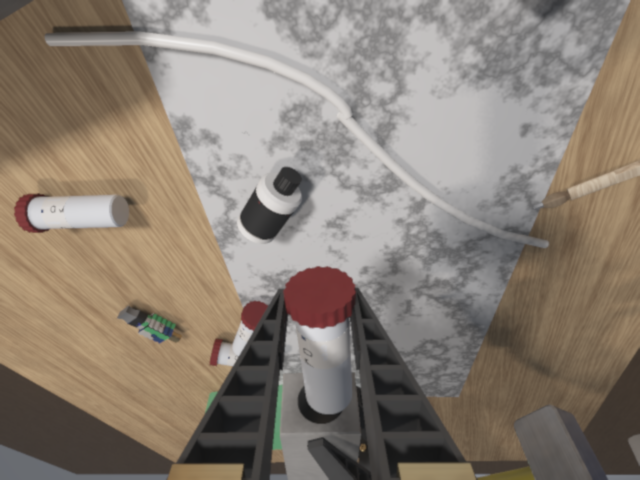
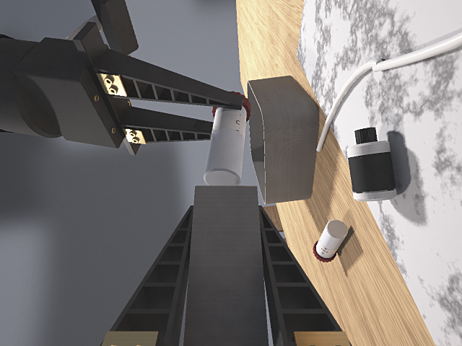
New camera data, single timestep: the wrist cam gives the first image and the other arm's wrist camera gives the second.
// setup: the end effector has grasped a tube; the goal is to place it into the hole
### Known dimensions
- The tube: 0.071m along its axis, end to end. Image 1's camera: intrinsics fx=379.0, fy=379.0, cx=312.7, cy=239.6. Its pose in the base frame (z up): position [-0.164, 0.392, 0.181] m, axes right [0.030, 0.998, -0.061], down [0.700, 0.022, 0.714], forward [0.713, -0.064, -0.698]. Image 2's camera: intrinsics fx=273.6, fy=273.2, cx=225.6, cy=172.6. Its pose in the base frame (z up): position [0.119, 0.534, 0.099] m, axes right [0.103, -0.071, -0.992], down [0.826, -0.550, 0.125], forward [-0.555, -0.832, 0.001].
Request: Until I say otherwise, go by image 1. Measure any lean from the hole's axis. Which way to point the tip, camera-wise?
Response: Away from the camera.

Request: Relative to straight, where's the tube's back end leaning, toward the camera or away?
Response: It's leaning away from the camera.

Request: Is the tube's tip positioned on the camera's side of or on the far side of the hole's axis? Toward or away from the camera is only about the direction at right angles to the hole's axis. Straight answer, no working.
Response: camera's side

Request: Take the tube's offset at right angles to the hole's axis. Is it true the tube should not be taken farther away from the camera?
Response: No

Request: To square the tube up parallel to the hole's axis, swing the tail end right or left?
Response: right

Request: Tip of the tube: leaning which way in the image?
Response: Right
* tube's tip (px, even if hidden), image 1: (329, 393)
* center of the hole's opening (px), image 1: (321, 400)
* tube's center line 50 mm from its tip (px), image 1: (322, 324)
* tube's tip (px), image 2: (221, 180)
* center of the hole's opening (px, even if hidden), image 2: (226, 201)
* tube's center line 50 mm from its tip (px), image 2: (229, 125)
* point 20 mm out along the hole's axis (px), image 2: (226, 174)
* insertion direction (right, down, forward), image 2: [0.00, 0.83, -0.55]
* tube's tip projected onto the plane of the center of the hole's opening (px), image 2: (221, 198)
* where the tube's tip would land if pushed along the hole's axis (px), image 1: (329, 405)
